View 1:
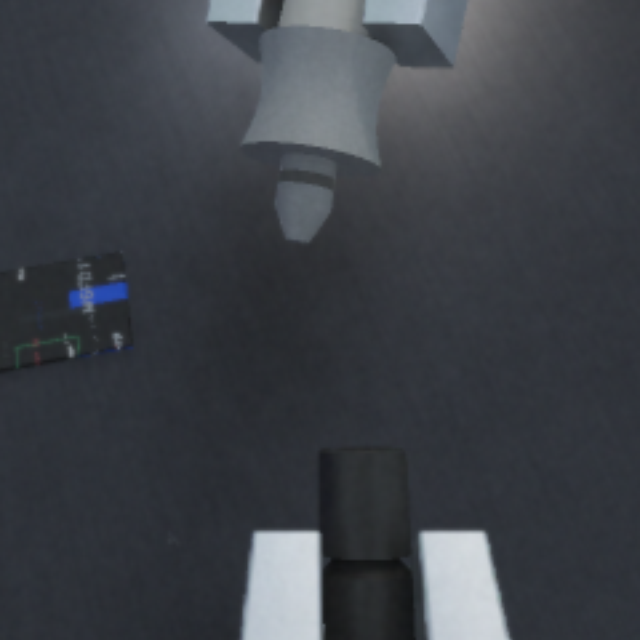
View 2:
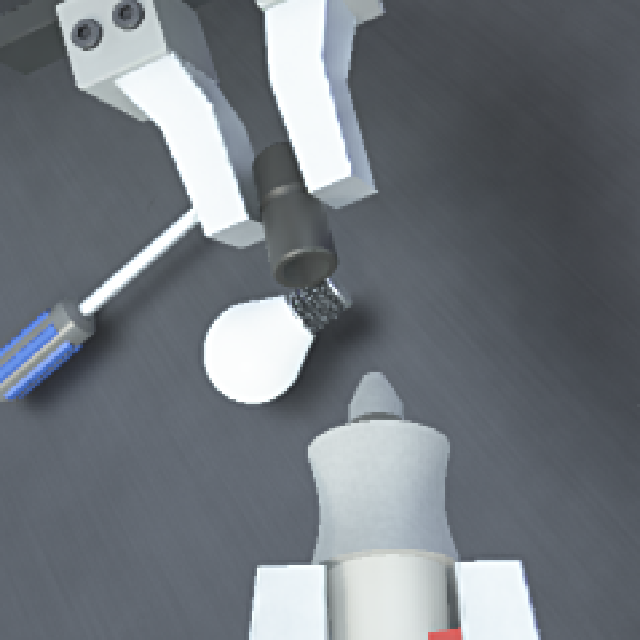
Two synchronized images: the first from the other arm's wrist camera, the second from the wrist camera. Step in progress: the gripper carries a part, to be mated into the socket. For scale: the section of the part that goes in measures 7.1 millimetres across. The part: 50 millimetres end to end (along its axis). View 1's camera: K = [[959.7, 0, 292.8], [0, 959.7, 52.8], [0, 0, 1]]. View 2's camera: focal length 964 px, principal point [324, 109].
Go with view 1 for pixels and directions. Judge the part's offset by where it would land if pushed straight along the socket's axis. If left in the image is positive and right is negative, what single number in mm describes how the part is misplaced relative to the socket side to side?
+7.4 mm
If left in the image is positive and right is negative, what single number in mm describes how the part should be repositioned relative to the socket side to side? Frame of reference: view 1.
-7.4 mm
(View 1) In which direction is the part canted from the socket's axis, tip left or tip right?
Left
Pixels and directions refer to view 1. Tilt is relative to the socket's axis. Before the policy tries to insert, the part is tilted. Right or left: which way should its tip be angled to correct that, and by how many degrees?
Right, 9.7 degrees
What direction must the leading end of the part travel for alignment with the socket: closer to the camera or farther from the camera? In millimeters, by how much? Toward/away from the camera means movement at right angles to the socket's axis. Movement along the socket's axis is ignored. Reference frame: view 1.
Farther, 5.3 mm
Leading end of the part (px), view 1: [297, 241]
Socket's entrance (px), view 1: [362, 448]
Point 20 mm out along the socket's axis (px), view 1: [357, 277]
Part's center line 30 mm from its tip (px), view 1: [333, 14]
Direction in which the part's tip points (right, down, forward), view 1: [-0.16, 0.94, -0.30]
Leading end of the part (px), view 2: [374, 377]
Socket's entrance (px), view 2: [305, 269]
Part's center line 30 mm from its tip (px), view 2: [389, 623]
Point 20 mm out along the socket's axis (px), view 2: [331, 386]
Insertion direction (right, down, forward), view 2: [-0.19, -0.71, 0.68]
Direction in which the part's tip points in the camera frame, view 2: [-0.02, -0.73, 0.68]
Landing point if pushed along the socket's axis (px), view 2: [337, 235]
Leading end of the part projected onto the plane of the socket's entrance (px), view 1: [299, 450]
